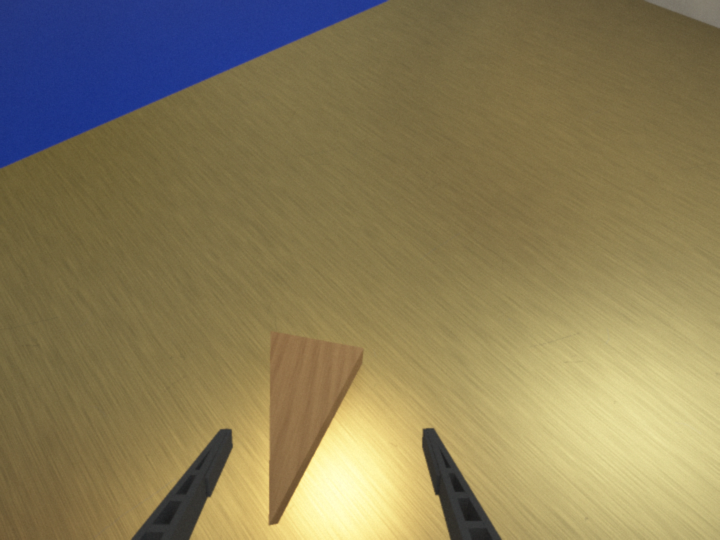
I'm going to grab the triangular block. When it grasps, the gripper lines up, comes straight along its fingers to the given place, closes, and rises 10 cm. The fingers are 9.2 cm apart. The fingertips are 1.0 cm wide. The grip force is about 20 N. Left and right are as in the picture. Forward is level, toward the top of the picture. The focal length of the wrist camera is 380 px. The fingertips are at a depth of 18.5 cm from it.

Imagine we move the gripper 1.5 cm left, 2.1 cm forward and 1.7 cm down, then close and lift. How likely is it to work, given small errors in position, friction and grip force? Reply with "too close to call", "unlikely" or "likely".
unlikely

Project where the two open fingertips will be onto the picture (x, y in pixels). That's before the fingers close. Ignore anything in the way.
[219, 401] and [386, 401]

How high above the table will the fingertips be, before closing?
3.8 cm
